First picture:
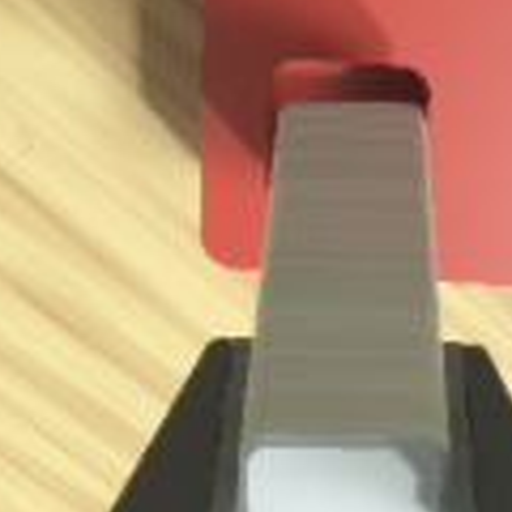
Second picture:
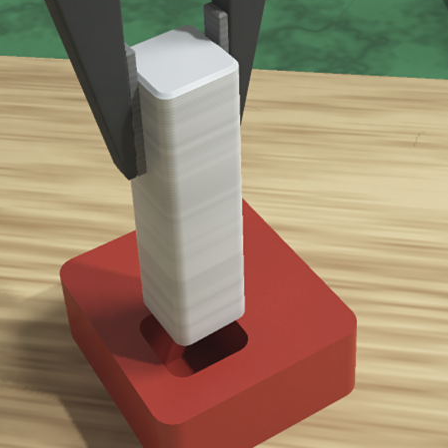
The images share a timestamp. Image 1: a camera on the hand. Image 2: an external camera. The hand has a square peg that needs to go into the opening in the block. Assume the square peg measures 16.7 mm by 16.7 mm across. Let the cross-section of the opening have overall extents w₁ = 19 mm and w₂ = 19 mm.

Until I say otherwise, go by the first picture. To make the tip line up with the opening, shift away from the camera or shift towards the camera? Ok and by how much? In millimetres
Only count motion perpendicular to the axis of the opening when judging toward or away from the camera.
0 mm
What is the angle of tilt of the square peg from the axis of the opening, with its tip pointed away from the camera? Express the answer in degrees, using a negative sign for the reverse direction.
-2
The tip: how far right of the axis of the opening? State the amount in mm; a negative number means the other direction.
1
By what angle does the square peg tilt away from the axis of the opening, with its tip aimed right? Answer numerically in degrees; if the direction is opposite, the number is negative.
0
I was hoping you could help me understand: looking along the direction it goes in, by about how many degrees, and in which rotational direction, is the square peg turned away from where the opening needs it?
2° counterclockwise
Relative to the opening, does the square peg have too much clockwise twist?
No.
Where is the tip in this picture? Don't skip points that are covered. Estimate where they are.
[350, 167]
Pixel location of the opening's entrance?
[346, 139]
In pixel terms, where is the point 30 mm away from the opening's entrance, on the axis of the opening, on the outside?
[342, 253]
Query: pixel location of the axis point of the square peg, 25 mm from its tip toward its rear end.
[348, 275]
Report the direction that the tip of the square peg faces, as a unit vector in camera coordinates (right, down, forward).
[0.01, -0.56, 0.83]
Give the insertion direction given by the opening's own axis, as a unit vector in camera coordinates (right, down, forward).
[0.01, -0.53, 0.85]
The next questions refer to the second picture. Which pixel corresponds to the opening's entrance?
[193, 332]
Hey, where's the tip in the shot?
[193, 307]
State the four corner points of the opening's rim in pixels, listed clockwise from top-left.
[133, 322], [208, 286], [254, 342], [176, 383]
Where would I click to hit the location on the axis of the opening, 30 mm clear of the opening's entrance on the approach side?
[183, 231]
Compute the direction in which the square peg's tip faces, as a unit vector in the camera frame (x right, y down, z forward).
[0.06, 0.80, 0.60]
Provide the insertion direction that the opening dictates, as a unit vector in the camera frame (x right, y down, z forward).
[0.08, 0.82, 0.57]
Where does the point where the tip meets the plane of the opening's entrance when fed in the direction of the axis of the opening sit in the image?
[196, 332]
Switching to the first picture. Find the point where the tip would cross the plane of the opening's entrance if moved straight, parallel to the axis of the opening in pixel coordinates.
[351, 140]
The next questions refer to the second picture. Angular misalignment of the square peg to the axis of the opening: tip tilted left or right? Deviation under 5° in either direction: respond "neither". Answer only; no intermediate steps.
neither
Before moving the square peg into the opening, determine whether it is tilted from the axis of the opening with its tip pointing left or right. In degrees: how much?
1° left
